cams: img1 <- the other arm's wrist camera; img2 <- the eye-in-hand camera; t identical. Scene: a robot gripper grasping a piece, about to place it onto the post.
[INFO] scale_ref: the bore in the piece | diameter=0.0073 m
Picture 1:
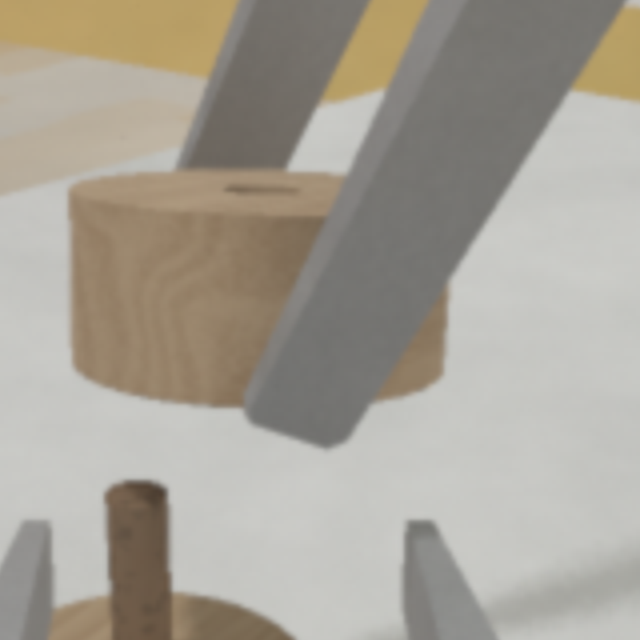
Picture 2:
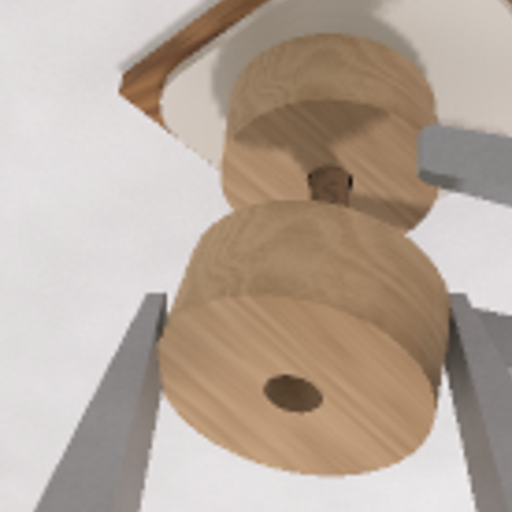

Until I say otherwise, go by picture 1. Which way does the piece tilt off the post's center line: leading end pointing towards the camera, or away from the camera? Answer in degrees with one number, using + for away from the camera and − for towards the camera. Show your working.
Leading end at x=257, y=364
10 mm back along its center line: x=260, y=257
If it were straight, that would be at x=257, y=261
The difference has a component of 6.1 px away from the camera
At about 3.6 px/mm, that's 6.1 / 3.6 = 1.7 mm
Its rear end leans asin(1.7 / 10) = 10° that way, so its leading end points towards the camera
Answer: -10
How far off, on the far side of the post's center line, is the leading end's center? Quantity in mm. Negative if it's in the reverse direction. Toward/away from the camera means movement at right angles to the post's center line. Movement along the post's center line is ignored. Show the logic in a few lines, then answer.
Picture 1: leading end at x=257, y=364, post at x=136, y=493
Picture 2: leading end at x=318, y=298, post at x=325, y=286
Let g be the gap along the axis, d the offset away from picture 1's camera, and s the offset to the right in picture 1
s ≈ 11.7 mm
In picture 1 it looks 11.7 mm out along the axis: 0.89 g + 0.46 d - 0.02 s = 11.7
In picture 2 it looks -0.8 mm across the axis (right is positive): -0.98 d + 0.21 s = -0.8
Solving: g = 11.7 mm, d = 3.3 mm
Answer: 3.3
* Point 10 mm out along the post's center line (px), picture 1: x=132, y=397
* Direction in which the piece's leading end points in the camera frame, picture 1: [-0.02, 0.94, 0.35]
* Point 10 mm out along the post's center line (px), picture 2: x=323, y=342
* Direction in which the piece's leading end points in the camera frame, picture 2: [0.21, -0.74, 0.63]
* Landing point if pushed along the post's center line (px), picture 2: x=321, y=231
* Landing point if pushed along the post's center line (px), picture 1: x=257, y=475
